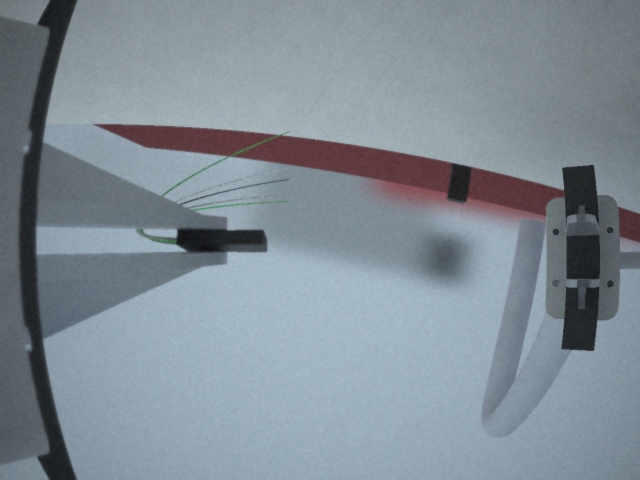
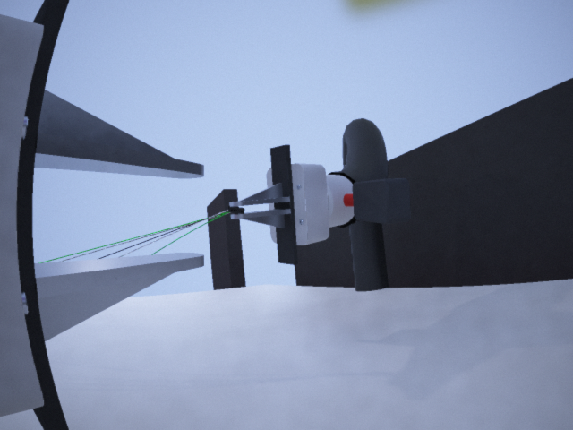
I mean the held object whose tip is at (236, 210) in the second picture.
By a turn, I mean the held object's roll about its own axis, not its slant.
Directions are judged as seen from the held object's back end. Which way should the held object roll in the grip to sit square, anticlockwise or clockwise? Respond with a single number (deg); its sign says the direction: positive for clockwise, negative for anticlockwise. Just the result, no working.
12
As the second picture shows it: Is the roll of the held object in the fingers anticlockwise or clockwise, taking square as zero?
Clockwise
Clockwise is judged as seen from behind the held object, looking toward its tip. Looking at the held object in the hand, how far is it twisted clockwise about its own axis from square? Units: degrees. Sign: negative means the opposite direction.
-12
